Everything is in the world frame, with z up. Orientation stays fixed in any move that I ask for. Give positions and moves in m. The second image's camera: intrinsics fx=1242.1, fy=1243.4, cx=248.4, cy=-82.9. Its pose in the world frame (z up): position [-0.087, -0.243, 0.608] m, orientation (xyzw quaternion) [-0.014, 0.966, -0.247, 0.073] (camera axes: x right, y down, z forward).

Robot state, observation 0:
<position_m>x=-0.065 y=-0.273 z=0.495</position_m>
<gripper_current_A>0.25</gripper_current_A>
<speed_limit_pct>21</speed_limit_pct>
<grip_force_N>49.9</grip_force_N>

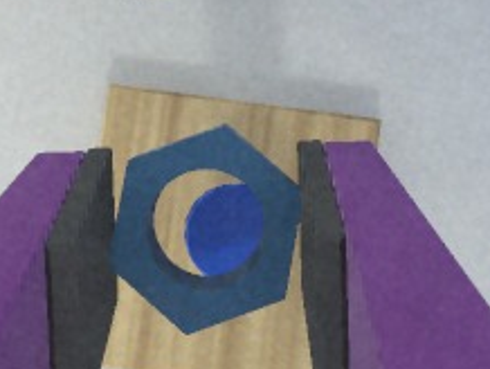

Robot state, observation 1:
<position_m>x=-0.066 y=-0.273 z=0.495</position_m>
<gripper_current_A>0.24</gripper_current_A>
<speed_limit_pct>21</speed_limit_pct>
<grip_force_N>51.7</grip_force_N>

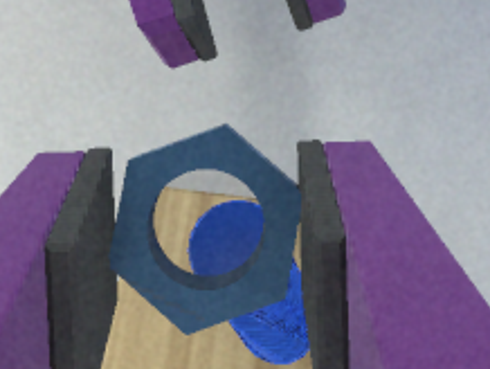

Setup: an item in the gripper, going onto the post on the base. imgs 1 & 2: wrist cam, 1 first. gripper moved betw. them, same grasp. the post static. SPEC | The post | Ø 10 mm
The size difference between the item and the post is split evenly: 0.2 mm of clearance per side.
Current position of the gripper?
x=-0.066 y=-0.273 z=0.495

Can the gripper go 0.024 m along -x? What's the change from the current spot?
x=-0.024 y=0.000 z=0.000

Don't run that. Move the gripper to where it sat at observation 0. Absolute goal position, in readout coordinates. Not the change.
x=-0.065 y=-0.273 z=0.495
